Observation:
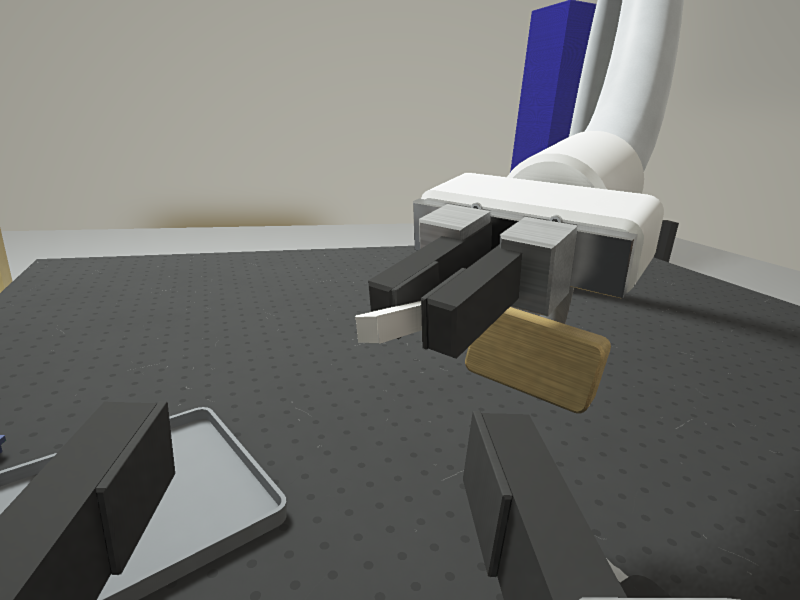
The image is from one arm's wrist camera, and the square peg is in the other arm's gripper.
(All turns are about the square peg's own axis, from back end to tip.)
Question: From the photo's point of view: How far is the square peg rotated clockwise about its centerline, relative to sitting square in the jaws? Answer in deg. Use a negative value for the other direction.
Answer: -16

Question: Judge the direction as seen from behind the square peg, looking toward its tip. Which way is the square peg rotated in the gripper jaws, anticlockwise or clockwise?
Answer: Clockwise

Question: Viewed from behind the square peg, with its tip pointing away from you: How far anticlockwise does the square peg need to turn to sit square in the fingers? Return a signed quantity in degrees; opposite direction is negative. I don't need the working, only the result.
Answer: 16
